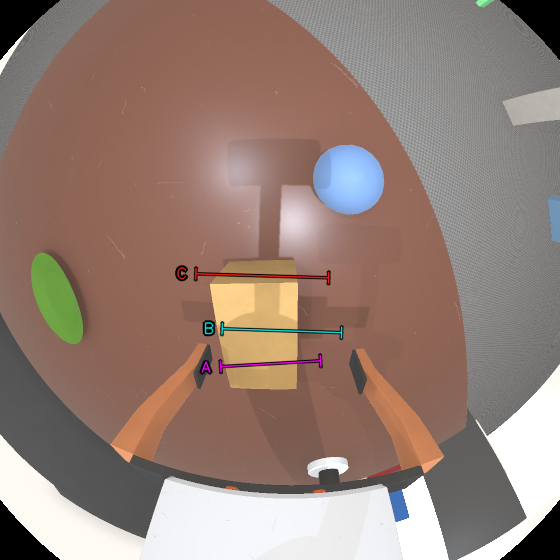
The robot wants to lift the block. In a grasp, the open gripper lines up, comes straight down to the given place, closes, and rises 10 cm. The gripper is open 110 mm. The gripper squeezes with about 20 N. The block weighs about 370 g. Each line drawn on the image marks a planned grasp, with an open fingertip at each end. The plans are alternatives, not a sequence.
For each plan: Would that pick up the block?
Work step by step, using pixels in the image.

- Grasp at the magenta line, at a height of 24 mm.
Open fingertips: (220, 366) and (320, 360)
Way in: clear.
The fingers overlap it by 36 mm from their tips.
Width at the pads: 62 mm
Once gripped, the pads press on it head-on.
Weight: about 370 g
Center of mass: (261, 325), 53 mm horizontally from the middle of where it's gripped
The pads can hold that.
Answer: Yes

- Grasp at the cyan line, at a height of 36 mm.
Open fingertips: (222, 328) and (341, 332)
Way in: clear.
The fingers overlap it by 24 mm from their tips.
Width at the pads: 63 mm
Once gripped, the pads press on it head-on.
Weight: about 370 g
Center of mass: (261, 325), 3 mm horizontally from the middle of where it's gripped
The pads can hold that.
Answer: Yes
